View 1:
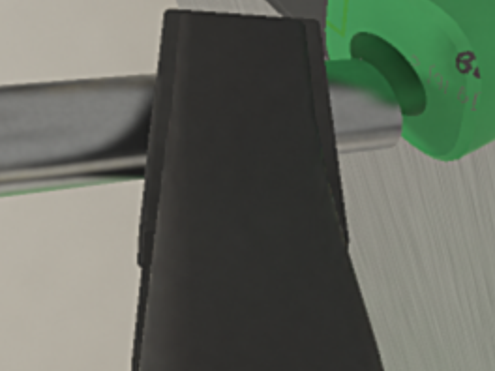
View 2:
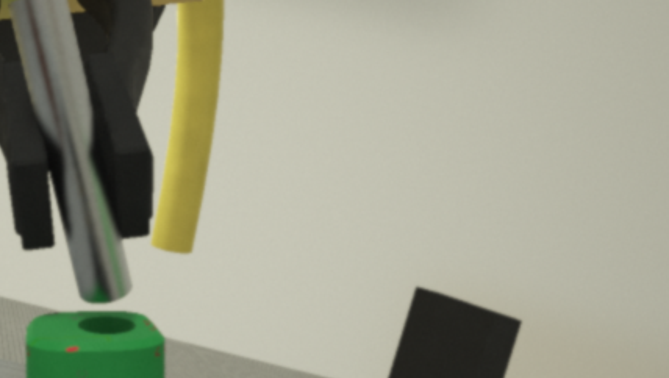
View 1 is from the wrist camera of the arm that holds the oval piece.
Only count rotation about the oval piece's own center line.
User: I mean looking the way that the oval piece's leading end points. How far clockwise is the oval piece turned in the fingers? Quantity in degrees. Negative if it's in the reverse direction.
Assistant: 0
